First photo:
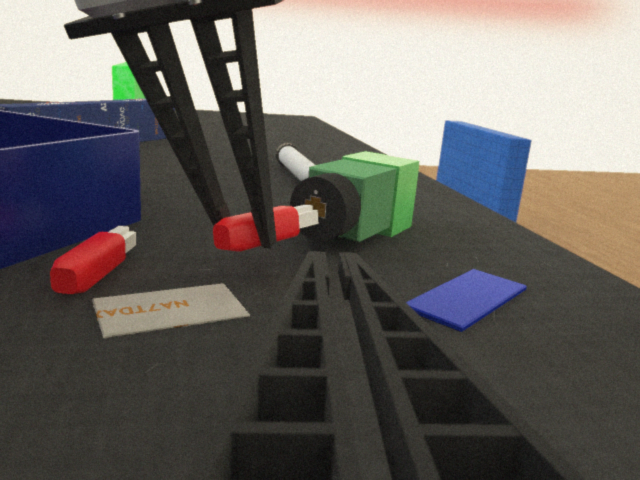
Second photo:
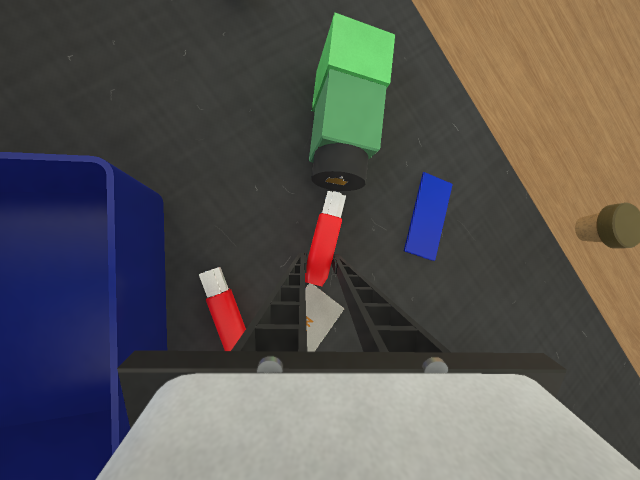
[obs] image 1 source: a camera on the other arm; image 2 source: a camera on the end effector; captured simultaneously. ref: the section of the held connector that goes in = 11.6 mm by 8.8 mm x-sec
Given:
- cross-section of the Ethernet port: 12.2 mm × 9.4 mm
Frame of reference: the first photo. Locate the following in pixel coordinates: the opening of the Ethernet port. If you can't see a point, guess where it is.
(315, 208)
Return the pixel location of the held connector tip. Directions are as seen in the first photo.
(309, 216)
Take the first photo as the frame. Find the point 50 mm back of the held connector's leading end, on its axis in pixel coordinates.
(233, 234)
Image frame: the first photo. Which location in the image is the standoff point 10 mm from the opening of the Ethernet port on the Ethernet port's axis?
(304, 212)
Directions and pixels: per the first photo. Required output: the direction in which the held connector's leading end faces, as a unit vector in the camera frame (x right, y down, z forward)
[0.64, -0.19, 0.75]
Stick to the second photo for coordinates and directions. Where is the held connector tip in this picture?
(336, 194)
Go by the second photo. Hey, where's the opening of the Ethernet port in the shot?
(336, 181)
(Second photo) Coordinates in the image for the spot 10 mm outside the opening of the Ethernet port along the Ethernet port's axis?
(334, 197)
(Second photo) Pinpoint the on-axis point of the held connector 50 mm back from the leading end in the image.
(316, 272)
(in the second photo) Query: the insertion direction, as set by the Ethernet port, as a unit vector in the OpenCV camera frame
[0.12, -0.99, 0.06]
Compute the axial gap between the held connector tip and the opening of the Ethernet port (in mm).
7.4 mm
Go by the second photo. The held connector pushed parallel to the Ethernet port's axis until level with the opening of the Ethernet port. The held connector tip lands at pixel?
(337, 183)
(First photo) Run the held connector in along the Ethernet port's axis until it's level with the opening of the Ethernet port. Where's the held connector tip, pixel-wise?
(317, 213)
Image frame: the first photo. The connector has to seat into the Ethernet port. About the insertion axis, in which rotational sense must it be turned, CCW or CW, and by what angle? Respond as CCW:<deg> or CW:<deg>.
CW:10
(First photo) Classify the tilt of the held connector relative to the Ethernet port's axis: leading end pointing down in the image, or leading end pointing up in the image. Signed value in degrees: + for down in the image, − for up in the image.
4
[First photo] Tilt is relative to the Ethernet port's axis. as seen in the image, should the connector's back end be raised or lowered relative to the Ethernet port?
it should be lowered.
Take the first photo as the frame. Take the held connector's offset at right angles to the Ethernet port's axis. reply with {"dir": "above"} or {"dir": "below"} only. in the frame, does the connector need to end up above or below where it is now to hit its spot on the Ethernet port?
{"dir": "above"}
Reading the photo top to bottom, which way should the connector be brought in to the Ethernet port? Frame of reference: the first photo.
Toward the top
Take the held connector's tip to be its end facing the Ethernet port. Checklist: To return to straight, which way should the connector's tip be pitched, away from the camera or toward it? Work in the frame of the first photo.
The tip should be pitched 7° away from the camera.
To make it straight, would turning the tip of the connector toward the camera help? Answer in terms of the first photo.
No
